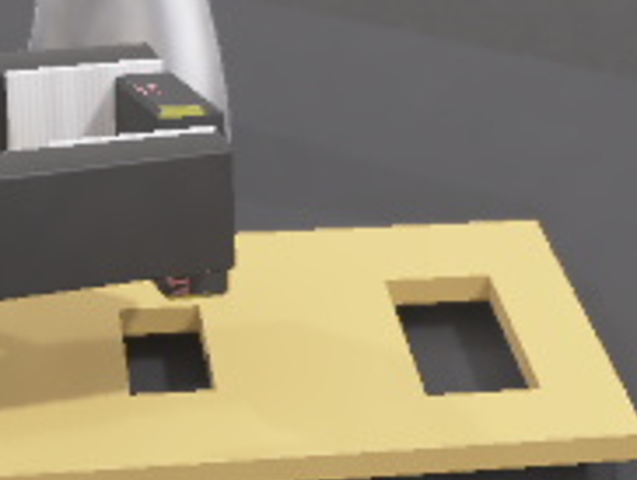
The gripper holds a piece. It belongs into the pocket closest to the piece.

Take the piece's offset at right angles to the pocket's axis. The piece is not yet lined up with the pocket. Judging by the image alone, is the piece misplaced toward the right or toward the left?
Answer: Toward the right
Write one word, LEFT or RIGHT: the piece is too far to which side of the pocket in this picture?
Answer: RIGHT
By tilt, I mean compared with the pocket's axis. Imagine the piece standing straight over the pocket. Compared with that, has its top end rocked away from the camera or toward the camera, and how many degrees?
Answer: Away from the camera, 7 degrees.
